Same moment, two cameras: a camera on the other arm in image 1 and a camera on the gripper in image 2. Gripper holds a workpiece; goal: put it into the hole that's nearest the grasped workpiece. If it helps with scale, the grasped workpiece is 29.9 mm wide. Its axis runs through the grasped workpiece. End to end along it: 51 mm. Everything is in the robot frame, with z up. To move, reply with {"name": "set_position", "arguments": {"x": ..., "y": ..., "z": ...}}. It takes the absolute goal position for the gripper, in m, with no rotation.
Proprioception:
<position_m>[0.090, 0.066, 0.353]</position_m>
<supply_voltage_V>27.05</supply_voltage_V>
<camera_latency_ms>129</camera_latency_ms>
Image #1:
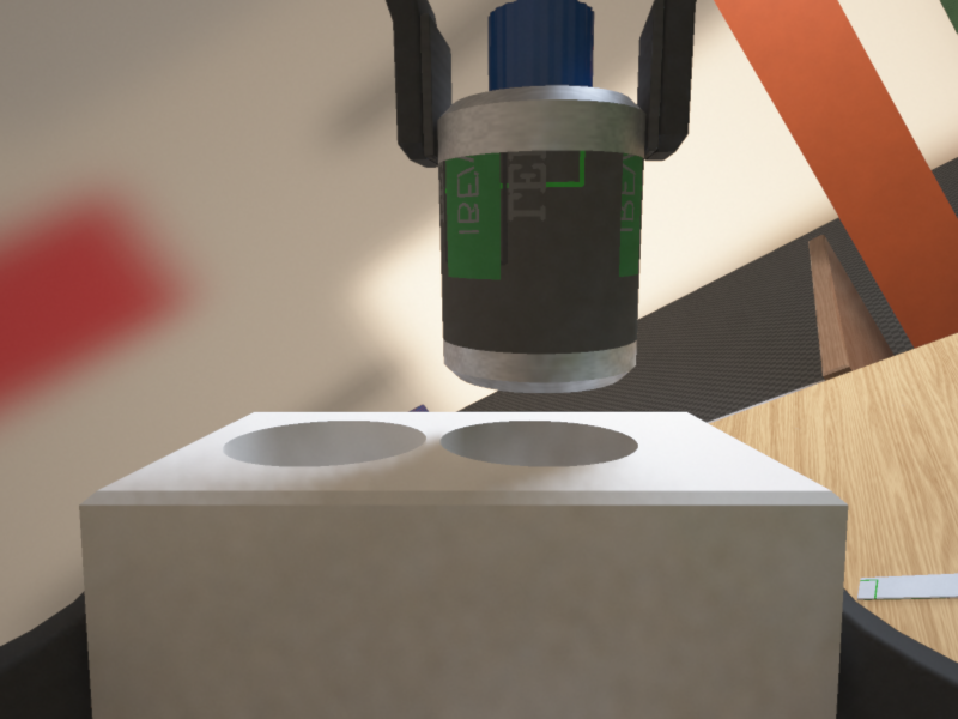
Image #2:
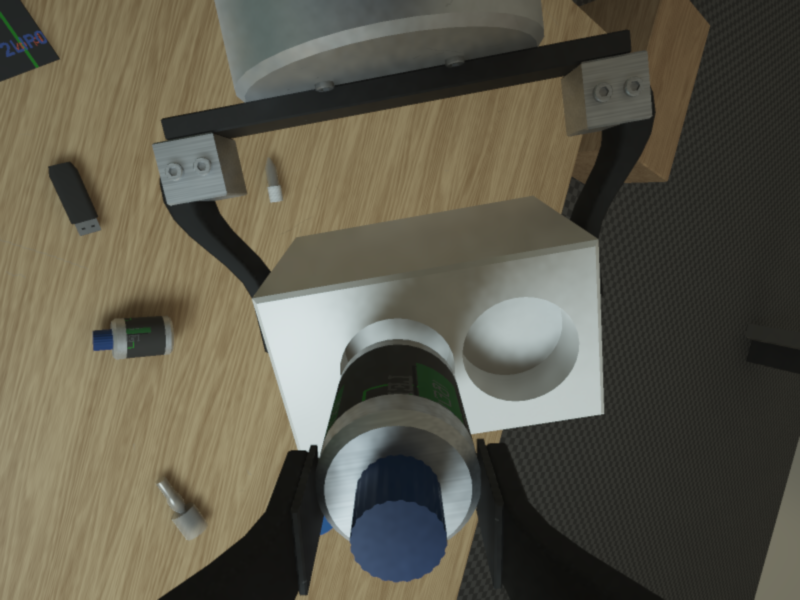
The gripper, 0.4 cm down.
{"name": "set_position", "arguments": {"x": 0.090, "y": 0.066, "z": 0.349}}
